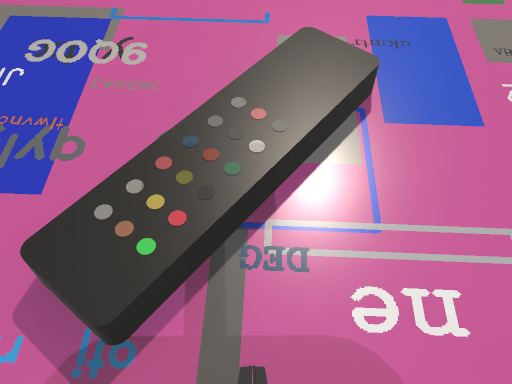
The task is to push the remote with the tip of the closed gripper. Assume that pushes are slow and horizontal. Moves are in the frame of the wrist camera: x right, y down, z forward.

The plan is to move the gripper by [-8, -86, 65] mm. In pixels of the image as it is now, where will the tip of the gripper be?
[236, 138]

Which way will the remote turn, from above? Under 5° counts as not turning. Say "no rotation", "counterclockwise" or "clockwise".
no rotation

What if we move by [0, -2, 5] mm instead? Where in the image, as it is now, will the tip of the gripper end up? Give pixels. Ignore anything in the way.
[252, 361]
